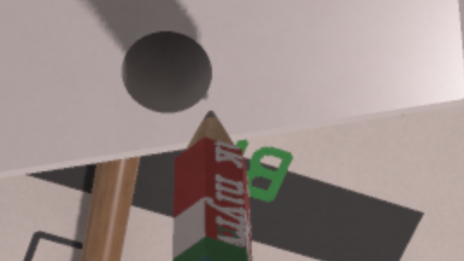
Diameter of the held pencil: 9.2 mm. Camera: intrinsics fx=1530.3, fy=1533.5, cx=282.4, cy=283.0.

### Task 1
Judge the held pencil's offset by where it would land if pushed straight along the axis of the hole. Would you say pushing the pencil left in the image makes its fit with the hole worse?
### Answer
No
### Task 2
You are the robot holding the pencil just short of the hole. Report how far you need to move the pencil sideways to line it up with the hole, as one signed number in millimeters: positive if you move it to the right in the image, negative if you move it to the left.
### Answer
-5.4 mm
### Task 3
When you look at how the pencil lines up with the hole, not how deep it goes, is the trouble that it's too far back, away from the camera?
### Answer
Yes
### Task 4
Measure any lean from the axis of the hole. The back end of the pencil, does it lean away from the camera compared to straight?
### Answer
Yes
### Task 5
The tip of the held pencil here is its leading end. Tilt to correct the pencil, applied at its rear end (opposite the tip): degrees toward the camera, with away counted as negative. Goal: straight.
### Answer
2°
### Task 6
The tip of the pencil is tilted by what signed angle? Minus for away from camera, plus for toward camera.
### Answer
+2°
